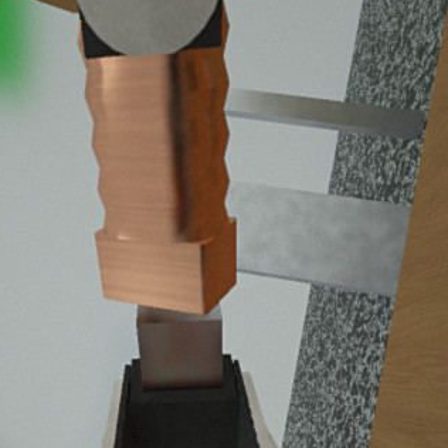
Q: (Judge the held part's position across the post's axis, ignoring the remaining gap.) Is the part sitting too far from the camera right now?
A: No
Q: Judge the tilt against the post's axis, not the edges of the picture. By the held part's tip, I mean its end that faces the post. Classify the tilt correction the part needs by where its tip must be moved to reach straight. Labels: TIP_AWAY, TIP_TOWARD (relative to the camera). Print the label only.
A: TIP_AWAY
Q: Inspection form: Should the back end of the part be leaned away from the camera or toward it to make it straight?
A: The back end should be leaned 4° toward the camera.
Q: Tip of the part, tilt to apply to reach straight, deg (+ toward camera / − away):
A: -4°
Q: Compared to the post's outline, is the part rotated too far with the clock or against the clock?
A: with
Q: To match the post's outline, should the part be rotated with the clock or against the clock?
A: against
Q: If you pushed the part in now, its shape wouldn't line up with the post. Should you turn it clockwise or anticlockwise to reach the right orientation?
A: Turn it anticlockwise.
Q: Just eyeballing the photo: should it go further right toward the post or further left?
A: It should go further right.
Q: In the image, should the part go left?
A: No
